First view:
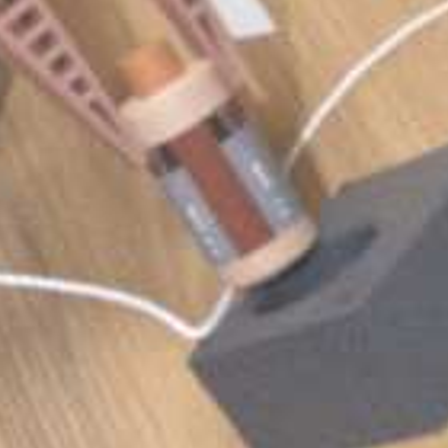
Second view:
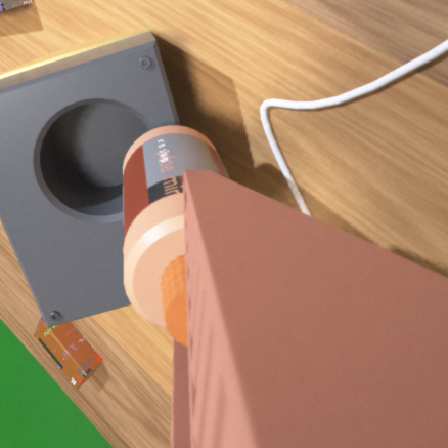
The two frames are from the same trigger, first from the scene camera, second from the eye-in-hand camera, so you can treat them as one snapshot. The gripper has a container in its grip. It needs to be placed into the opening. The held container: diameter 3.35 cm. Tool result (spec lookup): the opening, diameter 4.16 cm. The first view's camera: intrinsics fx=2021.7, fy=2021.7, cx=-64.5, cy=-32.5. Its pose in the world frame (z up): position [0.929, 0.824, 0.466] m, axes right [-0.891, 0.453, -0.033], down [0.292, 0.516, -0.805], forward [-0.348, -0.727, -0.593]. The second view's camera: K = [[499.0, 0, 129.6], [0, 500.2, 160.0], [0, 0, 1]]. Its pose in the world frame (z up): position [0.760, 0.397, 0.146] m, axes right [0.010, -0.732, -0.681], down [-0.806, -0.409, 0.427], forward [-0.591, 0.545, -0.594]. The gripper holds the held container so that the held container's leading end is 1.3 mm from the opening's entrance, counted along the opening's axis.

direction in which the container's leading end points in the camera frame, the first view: [0.53, 0.85, 0.00]
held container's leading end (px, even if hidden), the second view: x=170, y=169
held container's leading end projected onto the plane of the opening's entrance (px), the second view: x=170, y=168

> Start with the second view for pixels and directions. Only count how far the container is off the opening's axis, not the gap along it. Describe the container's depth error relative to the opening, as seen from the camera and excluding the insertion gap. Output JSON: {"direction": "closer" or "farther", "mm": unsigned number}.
{"direction": "farther", "mm": 3.6}

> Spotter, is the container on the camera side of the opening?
No
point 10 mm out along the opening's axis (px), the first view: x=292, y=239
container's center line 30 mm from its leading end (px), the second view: x=180, y=212
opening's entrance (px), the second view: x=99, y=163

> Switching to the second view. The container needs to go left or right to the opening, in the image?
Left

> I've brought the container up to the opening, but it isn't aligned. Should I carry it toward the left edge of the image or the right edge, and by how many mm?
The left edge, 24.5 mm
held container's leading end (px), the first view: x=274, y=263
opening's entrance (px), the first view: x=312, y=267
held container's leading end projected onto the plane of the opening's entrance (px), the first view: x=276, y=267
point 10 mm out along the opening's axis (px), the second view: x=97, y=173

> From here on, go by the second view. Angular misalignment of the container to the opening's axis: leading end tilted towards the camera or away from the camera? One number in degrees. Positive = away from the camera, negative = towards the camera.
-4.4

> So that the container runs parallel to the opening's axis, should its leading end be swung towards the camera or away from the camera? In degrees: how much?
away, 4.4°

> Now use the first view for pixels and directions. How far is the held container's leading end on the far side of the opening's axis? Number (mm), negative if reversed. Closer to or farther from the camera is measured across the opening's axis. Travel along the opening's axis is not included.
23.3

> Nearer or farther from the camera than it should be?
farther
